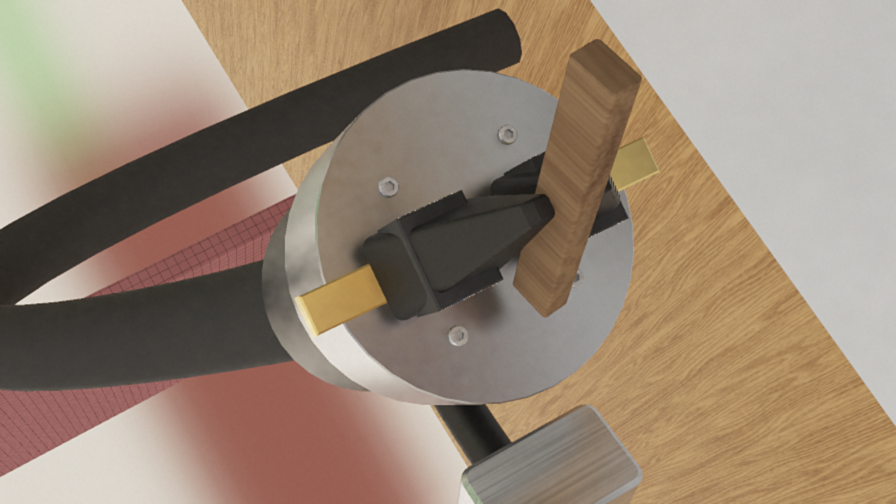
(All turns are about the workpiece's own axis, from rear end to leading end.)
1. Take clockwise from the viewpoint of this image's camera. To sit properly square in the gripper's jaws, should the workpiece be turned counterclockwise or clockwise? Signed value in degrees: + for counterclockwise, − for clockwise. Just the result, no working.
-8
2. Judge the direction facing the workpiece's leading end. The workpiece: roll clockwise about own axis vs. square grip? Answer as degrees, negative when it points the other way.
-8
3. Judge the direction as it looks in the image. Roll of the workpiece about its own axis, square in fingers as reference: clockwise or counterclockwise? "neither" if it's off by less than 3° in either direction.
Counterclockwise
